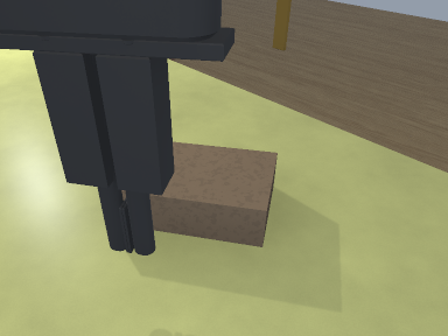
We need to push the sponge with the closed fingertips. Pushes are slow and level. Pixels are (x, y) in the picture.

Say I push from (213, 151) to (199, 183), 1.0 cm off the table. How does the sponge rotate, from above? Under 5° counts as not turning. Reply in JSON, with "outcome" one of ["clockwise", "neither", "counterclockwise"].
{"outcome": "neither"}

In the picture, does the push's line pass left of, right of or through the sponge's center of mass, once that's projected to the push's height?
Through it

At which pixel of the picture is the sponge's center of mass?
(194, 187)
